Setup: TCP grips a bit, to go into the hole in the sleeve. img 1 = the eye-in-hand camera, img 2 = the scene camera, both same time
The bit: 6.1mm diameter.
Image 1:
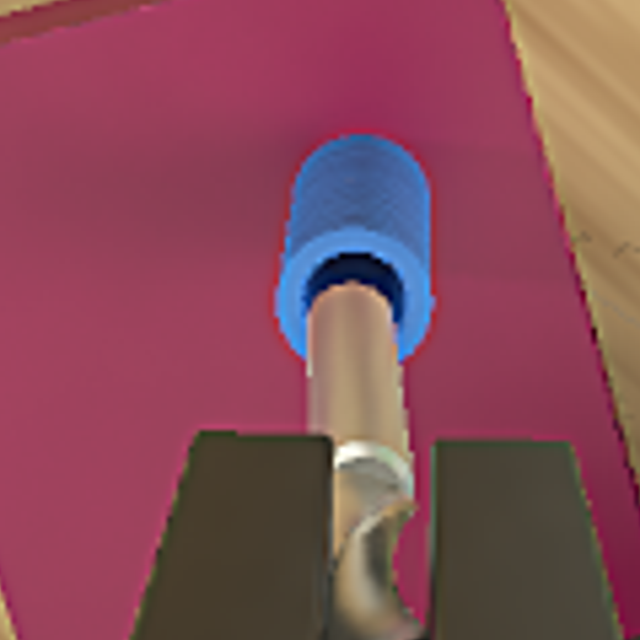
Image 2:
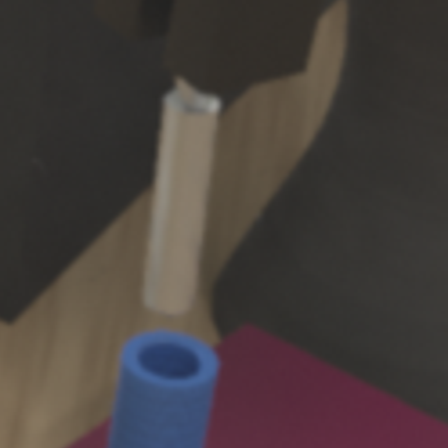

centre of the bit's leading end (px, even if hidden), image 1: (350, 321)
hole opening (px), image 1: (354, 303)
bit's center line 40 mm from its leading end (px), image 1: (370, 598)
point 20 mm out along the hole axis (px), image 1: (346, 413)
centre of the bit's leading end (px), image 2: (167, 304)
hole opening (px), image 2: (170, 358)
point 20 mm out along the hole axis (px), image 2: (193, 218)
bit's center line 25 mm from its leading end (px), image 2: (190, 117)
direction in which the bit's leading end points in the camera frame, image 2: [-0.02, 0.84, 0.54]
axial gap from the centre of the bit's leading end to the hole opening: 8.5 mm
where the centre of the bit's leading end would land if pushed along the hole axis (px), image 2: (158, 363)
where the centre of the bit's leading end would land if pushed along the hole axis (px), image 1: (353, 279)

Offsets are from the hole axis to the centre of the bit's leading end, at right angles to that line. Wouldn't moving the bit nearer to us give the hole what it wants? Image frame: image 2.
No

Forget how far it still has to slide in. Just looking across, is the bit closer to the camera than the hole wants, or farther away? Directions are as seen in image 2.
closer

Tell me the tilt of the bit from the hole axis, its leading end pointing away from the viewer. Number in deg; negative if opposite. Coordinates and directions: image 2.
-2

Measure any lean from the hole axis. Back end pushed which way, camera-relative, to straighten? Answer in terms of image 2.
Toward the camera.

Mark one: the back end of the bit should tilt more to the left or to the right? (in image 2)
right

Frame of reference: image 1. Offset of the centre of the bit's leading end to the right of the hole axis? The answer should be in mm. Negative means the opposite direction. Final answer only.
-0.2
